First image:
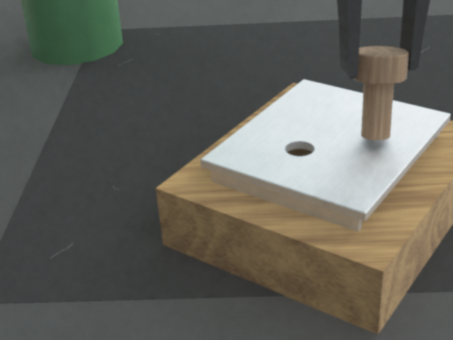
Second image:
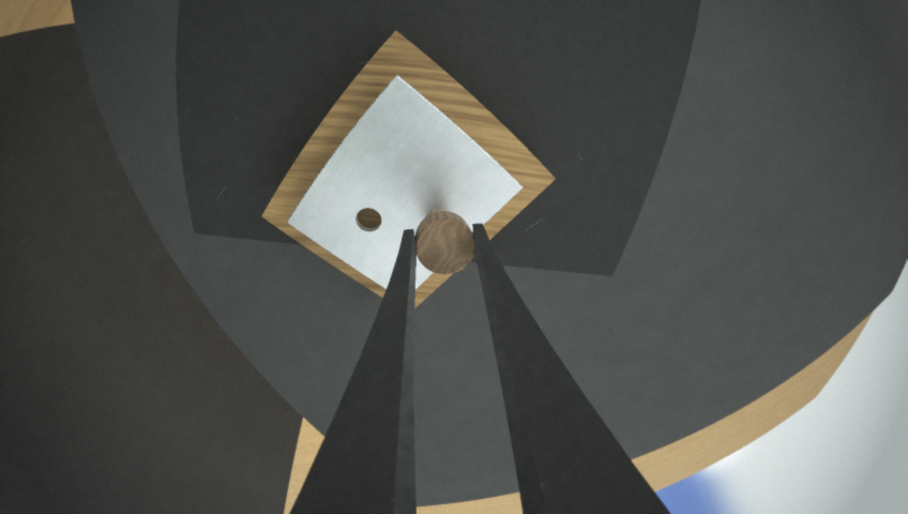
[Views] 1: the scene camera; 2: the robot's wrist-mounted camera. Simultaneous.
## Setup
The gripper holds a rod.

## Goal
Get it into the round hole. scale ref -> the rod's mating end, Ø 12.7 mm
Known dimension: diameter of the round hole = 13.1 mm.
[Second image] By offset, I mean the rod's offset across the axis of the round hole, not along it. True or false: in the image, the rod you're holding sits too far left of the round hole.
False

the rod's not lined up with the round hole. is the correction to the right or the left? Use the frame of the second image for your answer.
to the left

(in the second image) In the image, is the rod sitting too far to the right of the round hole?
Yes

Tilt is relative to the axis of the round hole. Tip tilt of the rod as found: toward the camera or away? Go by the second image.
As found, the tip is tilted 11.9° away from the camera.

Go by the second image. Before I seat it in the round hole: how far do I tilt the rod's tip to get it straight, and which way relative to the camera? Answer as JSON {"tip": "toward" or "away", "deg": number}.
{"tip": "toward", "deg": 11.9}

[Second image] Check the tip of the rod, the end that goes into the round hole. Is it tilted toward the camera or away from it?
Away from it
